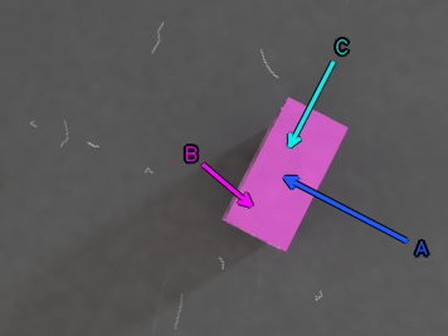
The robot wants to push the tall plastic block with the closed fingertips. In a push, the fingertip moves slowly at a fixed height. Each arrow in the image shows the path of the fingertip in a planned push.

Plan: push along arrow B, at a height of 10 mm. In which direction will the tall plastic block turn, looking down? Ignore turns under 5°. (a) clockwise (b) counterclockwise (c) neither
b
